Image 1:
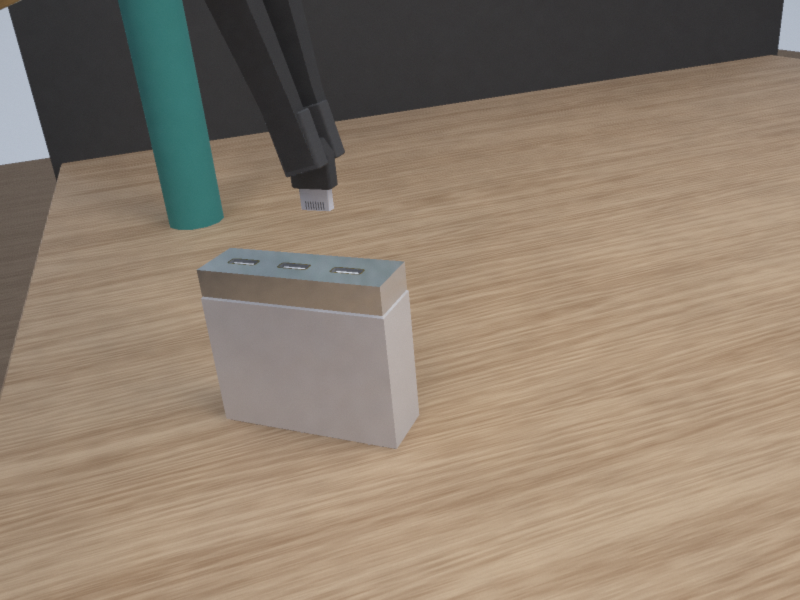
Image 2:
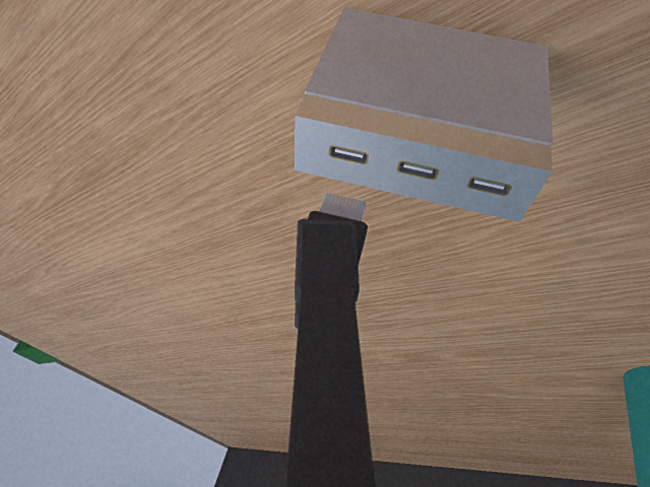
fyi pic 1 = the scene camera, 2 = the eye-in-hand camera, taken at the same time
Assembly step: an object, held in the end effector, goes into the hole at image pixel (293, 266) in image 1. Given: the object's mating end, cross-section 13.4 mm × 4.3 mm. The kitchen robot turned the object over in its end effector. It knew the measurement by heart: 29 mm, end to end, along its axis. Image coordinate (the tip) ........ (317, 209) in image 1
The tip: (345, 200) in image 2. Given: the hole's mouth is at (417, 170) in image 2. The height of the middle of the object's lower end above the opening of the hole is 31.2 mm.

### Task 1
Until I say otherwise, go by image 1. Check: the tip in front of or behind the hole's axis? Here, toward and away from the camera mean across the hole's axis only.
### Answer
In front
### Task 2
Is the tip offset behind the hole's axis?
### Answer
No
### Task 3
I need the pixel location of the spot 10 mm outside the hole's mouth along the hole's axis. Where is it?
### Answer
(290, 245)
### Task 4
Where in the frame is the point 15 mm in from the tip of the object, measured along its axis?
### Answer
(313, 173)
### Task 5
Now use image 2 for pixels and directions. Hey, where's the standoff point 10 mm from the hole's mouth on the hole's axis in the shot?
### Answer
(414, 189)
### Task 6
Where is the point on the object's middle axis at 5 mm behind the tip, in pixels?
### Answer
(341, 212)
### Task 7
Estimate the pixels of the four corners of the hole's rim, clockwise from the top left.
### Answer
(400, 161), (438, 169), (434, 179), (398, 171)
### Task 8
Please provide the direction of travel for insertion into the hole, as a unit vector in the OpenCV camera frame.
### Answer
[0.25, -0.78, 0.58]
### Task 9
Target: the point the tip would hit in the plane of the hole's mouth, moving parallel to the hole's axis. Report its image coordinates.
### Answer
(364, 138)
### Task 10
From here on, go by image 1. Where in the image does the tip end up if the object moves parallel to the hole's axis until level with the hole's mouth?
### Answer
(327, 278)
